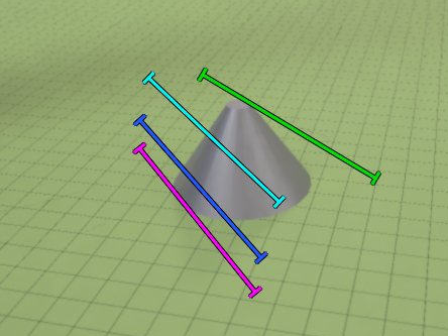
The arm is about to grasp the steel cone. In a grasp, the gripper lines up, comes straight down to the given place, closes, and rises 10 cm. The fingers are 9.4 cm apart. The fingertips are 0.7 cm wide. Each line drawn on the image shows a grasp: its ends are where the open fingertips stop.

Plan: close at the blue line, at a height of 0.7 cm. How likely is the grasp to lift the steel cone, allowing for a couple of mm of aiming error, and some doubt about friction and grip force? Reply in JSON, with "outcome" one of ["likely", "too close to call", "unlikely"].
{"outcome": "unlikely"}
